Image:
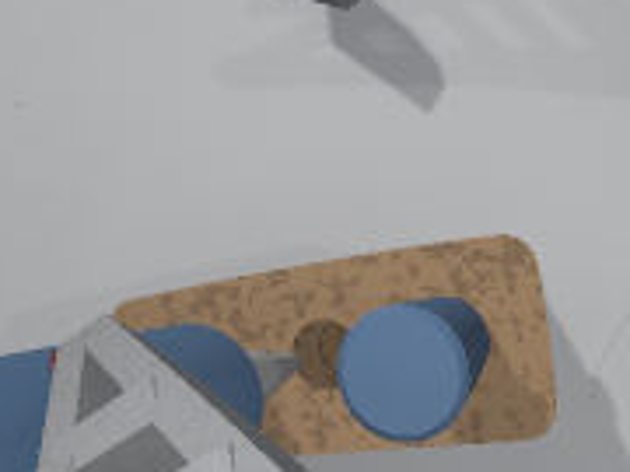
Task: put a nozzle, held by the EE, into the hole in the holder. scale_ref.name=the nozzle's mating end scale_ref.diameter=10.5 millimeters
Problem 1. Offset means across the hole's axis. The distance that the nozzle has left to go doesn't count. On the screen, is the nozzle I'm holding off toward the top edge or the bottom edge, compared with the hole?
top
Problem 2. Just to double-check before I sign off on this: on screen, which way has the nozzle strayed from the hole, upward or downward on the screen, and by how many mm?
Upward, 2.4 mm
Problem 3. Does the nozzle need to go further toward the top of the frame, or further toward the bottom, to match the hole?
Further toward the bottom
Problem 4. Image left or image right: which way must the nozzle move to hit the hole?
Image left
